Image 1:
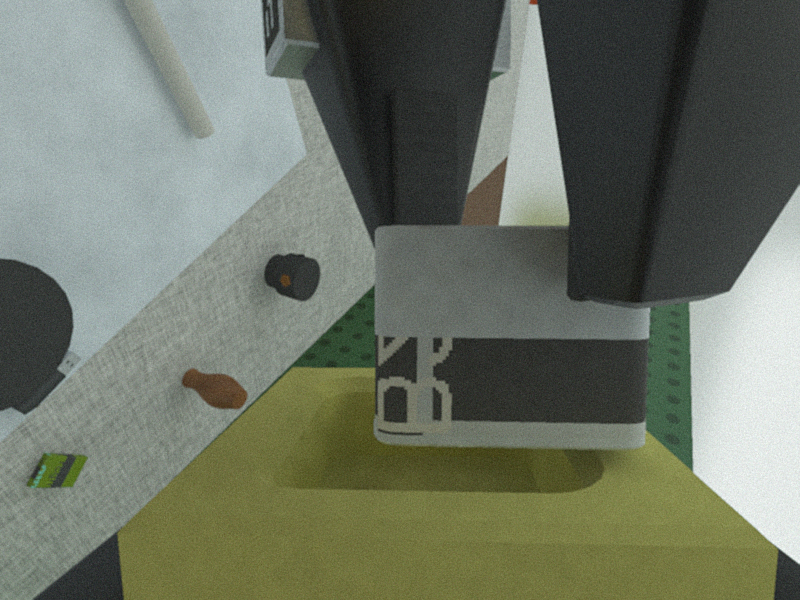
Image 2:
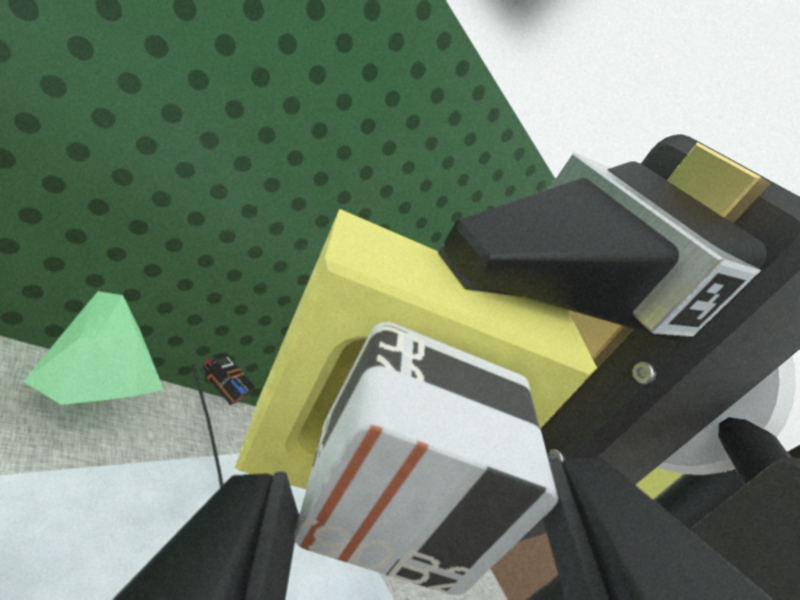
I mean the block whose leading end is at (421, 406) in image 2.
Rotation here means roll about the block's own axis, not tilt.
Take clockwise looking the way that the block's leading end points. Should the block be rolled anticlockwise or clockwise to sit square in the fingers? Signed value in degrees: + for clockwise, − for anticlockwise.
-27
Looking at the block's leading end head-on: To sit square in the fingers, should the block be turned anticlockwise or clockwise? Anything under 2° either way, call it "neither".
Clockwise
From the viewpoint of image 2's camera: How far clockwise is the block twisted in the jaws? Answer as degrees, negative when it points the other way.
+27
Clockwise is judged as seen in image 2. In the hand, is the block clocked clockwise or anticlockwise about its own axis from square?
Clockwise
